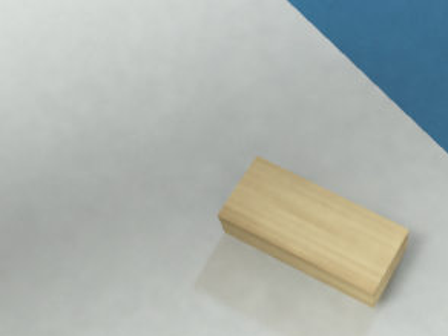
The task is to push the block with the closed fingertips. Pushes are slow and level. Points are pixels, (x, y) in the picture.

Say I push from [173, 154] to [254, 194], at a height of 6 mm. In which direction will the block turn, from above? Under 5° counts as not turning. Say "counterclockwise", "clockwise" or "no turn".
no turn
